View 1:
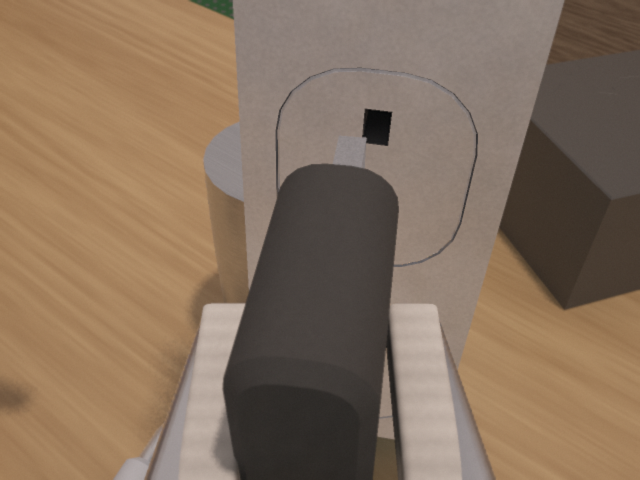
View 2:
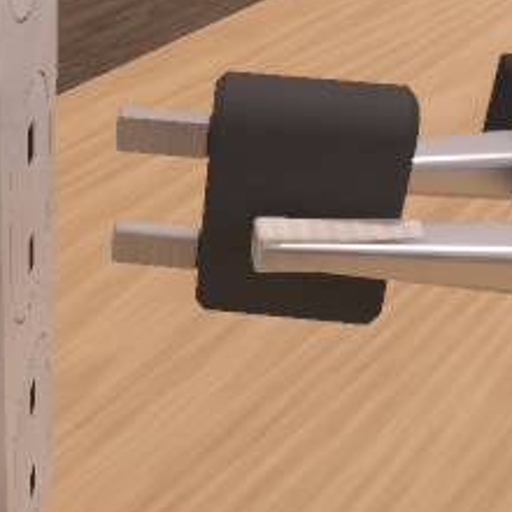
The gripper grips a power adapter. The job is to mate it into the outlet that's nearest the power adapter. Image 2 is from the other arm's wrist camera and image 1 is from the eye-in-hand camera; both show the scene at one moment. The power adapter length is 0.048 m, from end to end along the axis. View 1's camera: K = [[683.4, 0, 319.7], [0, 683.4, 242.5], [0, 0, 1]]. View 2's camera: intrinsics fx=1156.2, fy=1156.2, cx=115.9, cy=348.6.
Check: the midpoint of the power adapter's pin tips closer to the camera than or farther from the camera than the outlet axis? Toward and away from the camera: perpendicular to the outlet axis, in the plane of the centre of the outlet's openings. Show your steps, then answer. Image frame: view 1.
View 1: leading end at (350, 208), outlet at (371, 178)
View 2: leading end at (115, 186), outlet at (31, 199)
Let g be the gap along the axis, d the offset away from view 1's camera, and s the offset to the right in view 1
s ≈ -2.5 mm
In view 1 it looks 5.3 mm out along the axis: 0.61 g + 0.79 d + 0.01 s = 5.3
In view 2 it looks 14.2 mm out along the axis: 0.98 g + 0.07 d + 0.16 s = 14.2
Solving: g = 15.3 mm, d = -5.0 mm
Answer: closer

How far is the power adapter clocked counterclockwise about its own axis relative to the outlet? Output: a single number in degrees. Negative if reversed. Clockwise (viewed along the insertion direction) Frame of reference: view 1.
2

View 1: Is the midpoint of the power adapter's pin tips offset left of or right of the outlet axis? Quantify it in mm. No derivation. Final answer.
left, 2.5 mm

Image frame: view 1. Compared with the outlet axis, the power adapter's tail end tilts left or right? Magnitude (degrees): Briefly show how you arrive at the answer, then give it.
Leading end at (350, 208)
30 mm back along its center line: (323, 359)
If it were straight, that would be at (318, 358)
The difference has a component of 5.2 px right
At about 7.82 px/mm, that's 5.2 / 7.82 = 0.7 mm
Its tail end leans asin(0.7 / 30) = 1° that way, so its leading end points left
Answer: right, 1 deg
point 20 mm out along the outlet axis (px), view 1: (357, 255)
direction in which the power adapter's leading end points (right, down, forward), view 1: [0.14, -0.68, 0.72]
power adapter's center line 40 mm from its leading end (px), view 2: (348, 207)
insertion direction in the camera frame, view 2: [-0.99, -0.11, 0.09]
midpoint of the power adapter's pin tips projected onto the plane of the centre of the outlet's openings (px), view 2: (28, 178)
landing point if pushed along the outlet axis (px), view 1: (361, 153)
